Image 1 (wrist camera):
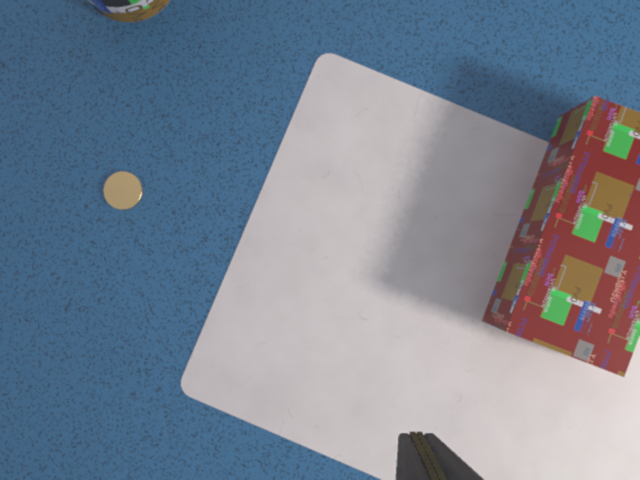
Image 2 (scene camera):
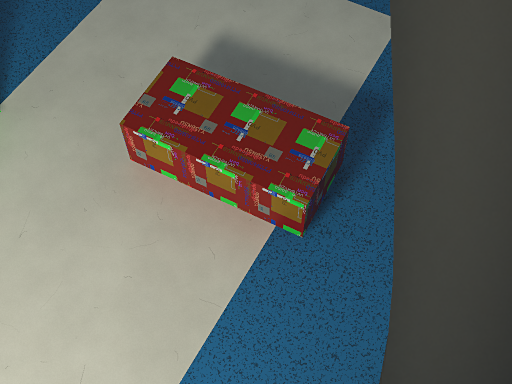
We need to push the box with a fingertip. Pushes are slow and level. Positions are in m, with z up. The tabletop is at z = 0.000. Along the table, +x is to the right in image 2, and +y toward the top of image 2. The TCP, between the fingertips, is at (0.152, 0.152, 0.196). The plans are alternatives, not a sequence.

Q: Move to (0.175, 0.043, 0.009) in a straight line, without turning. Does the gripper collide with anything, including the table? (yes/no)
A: yes

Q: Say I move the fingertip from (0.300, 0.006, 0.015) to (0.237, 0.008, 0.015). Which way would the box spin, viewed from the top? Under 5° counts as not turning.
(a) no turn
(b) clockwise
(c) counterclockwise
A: a

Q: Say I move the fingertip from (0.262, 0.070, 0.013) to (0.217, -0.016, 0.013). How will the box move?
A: It slides, and turns clockwise by about 35° (seen from above).

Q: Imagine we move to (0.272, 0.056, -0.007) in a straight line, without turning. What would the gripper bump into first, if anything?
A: The table

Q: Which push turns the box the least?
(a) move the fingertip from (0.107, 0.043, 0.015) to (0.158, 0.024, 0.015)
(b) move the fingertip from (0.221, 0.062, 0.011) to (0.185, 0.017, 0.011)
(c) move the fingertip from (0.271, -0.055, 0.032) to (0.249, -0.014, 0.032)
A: (a)

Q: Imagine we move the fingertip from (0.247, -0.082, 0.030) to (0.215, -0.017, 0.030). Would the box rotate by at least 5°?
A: Yes

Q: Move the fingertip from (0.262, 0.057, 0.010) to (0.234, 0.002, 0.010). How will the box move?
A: It slides, and turns clockwise by about 20° (seen from above).

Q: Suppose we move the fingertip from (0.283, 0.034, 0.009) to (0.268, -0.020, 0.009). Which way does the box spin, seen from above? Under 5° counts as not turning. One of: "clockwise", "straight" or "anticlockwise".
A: clockwise

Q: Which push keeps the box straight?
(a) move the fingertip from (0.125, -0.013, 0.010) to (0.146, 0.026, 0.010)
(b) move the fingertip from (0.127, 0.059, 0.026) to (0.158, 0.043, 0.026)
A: (b)

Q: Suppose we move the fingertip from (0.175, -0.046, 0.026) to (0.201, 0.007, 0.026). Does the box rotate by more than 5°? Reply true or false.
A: false
